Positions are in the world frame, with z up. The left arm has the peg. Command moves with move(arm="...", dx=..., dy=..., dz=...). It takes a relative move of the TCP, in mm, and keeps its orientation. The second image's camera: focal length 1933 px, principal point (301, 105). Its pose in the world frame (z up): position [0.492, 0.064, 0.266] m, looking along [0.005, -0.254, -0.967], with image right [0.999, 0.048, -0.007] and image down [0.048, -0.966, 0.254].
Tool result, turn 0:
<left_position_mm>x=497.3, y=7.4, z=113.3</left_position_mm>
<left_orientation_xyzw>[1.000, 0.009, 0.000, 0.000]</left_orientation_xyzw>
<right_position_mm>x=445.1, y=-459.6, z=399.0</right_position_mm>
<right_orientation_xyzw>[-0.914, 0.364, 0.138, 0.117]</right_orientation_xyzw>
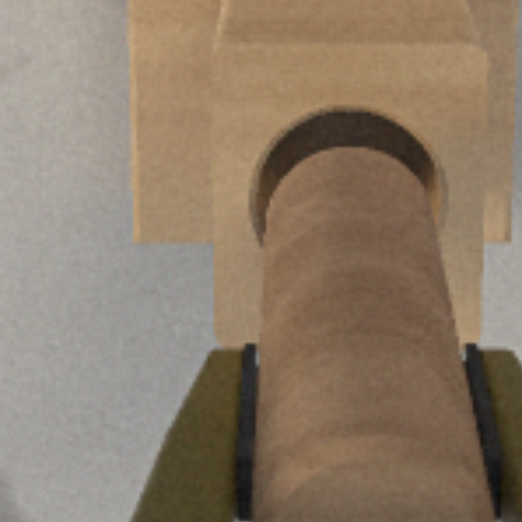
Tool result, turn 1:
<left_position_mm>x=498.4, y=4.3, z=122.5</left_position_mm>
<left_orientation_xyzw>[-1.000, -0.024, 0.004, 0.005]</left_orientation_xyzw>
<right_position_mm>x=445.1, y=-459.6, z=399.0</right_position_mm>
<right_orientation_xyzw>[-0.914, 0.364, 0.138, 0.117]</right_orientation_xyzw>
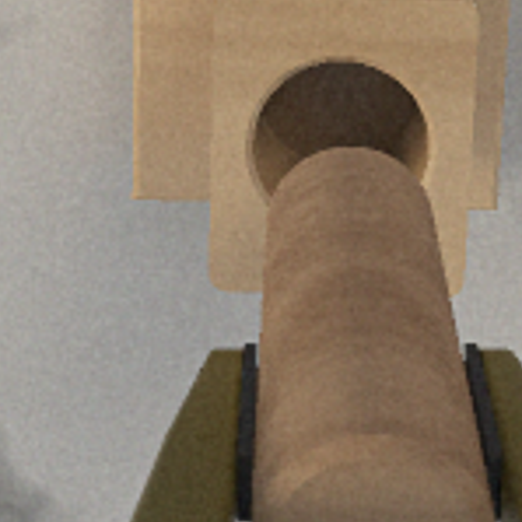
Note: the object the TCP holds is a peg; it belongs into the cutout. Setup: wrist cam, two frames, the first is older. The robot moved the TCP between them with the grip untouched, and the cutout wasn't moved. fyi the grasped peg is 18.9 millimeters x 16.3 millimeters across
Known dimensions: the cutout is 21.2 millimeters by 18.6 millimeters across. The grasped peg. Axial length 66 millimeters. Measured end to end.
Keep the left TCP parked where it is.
move(arm="left", dx=0.0, dy=0.0, dz=0.0)
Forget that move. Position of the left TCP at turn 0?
x=497.3, y=7.4, z=113.3
